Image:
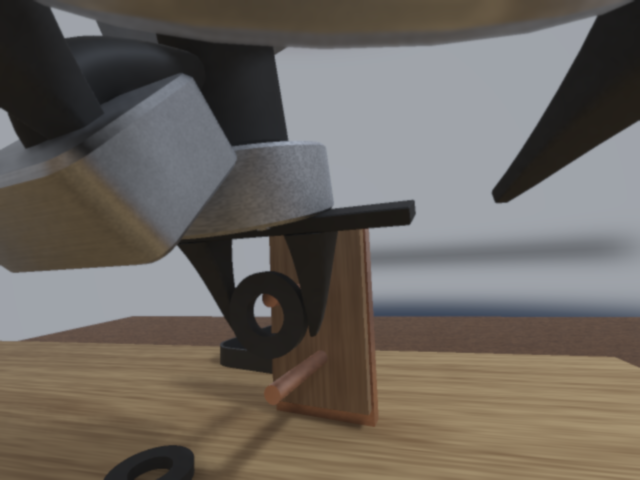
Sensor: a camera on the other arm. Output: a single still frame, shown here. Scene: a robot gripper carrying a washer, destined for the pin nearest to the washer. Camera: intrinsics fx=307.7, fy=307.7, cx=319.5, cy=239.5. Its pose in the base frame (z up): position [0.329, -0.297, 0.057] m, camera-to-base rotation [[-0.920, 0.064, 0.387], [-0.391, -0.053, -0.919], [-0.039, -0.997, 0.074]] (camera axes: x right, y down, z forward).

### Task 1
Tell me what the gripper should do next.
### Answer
Tilt the washer's tail end 4° up in the image, pivoting on its leading end. Move the washer 6.3 mm up in the image. Then guide it straight on.
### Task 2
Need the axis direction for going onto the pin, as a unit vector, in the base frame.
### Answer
[0.00, -1.00, 0.00]
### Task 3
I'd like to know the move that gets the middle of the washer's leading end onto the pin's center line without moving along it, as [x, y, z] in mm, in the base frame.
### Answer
[1.6, 0.0, 6.1]
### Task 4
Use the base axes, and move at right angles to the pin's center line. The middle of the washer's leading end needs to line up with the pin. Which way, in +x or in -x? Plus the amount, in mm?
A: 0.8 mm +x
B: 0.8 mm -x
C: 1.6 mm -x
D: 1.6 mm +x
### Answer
D
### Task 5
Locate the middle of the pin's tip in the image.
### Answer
(269, 298)
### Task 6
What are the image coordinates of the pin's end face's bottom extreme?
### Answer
(271, 307)
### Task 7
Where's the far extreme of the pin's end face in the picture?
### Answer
(262, 300)
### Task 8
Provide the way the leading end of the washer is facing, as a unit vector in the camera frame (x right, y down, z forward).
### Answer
[0.38, -0.01, 0.93]
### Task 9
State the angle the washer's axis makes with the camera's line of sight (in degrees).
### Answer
34
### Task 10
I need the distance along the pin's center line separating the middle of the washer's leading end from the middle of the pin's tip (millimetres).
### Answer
1.3
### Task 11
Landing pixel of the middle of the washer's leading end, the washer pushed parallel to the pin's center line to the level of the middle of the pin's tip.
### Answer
(273, 311)
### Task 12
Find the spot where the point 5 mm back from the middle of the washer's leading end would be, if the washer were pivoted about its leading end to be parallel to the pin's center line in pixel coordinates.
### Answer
(265, 314)
